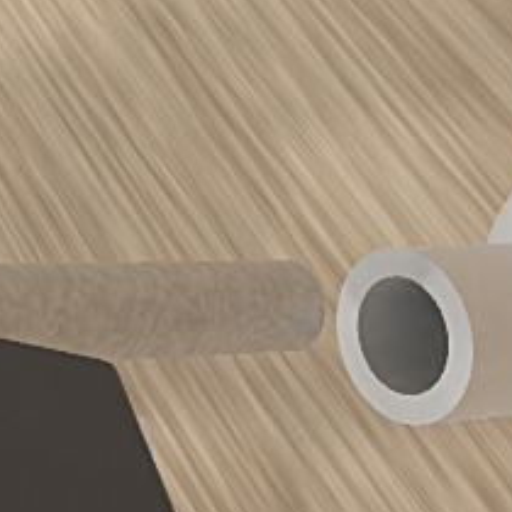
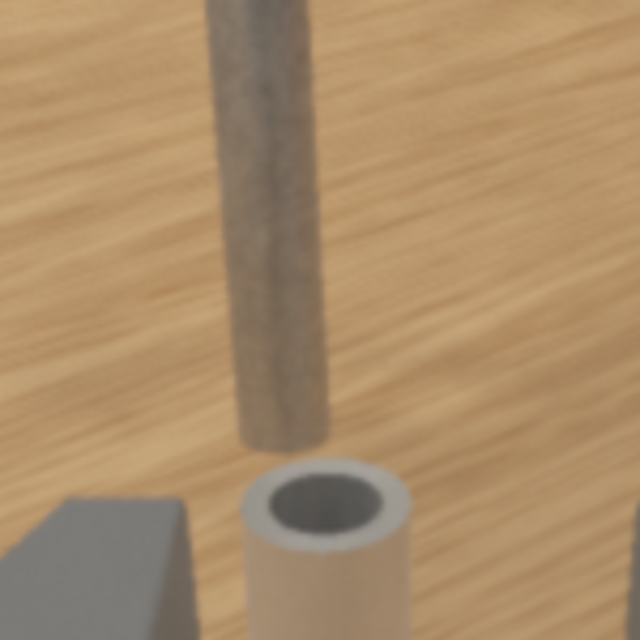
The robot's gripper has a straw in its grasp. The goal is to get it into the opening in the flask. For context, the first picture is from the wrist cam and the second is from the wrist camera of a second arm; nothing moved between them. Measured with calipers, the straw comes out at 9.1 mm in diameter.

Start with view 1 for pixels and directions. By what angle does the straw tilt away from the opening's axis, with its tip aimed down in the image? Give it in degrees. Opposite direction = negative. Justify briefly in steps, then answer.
Tip at [289, 305]
30 mm back along its center line: [74, 312]
If it were straight, that would be at [61, 319]
The difference has a component of 5.7 px up in the image
At about 11.04 px/mm, that's 5.7 / 11.04 = 0.5 mm
Its tail end leans asin(0.5 / 30) = 1° that way, so its tip points down in the image
Final answer: 1
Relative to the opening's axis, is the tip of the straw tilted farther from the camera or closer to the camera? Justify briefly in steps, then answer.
Tip at [289, 305]
30 mm back along its center line: [74, 312]
If it were straight, that would be at [61, 319]
The difference has a component of 13.2 px closer to the camera
At about 6.63 px/mm, that's 13.2 / 6.63 = 2.0 mm
Its tail end leans asin(2.0 / 30) = 4° that way, so its tip points farther from the camera
Final answer: farther
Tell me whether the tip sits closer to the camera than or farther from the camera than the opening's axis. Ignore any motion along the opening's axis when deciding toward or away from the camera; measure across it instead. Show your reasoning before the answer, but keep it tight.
View 1: tip at [289, 305], opening at [401, 335]
View 2: tip at [284, 433], opening at [325, 503]
Let g be the gap along the axis, d the offset away from view 1's camera, and s the offset downward in view 1
s ≈ -3.7 mm
In view 1 it looks 10.5 mm out along the axis: 0.66 g + 0.75 d + 0.01 s = 10.5
In view 2 it looks 7.0 mm out along the axis: 0.84 g - 0.54 d - 0.01 s = 7.0
Solving: g = 11.1 mm, d = 4.3 mm
Final answer: farther
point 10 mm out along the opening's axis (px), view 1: [333, 340]
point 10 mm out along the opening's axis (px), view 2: [322, 420]
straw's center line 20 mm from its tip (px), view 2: [272, 241]
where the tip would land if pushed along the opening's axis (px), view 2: [289, 526]
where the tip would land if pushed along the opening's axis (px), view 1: [365, 300]
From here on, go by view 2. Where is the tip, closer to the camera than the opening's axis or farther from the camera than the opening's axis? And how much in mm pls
4.1 mm closer
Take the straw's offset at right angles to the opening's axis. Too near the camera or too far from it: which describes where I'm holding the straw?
Too near the camera.
